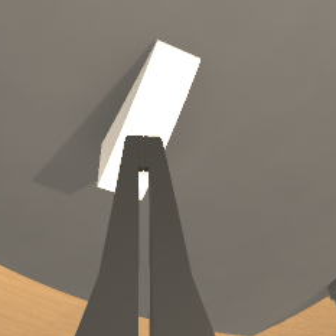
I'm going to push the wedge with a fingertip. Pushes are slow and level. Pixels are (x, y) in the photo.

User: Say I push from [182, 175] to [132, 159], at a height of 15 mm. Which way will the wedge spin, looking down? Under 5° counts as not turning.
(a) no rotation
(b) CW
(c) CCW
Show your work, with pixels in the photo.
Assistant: In the photo, it goes mostly left.
The center of mass is at [140, 132].
The push's line passes below the center of mass.
Pushing left, below the center of mass, turns it clockwise.
Answer: b
